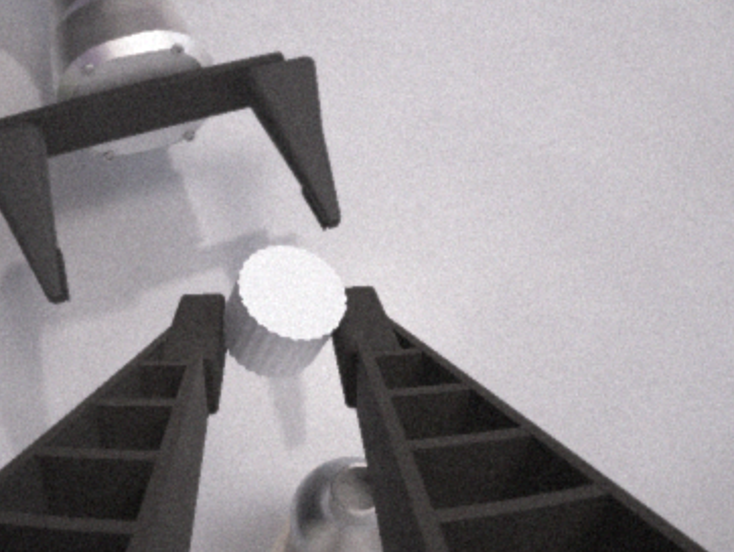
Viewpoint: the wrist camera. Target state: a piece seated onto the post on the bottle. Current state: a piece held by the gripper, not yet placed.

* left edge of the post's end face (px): (331, 486)
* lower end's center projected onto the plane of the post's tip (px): (274, 396)
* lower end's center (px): (270, 332)
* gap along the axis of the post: 27.8 mm
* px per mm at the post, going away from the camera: 4.6
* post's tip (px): (360, 488)
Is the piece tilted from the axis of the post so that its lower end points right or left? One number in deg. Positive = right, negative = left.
-17.8
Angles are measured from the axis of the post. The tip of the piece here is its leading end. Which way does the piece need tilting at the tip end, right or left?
Right
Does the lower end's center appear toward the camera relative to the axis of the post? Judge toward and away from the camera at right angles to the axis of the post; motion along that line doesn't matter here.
no
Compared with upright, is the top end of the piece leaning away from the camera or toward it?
away
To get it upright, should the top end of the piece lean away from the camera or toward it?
toward
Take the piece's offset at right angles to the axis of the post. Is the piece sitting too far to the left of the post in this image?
Yes
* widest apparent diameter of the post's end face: 58 px
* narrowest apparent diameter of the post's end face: 54 px
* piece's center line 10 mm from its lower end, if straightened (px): (268, 302)
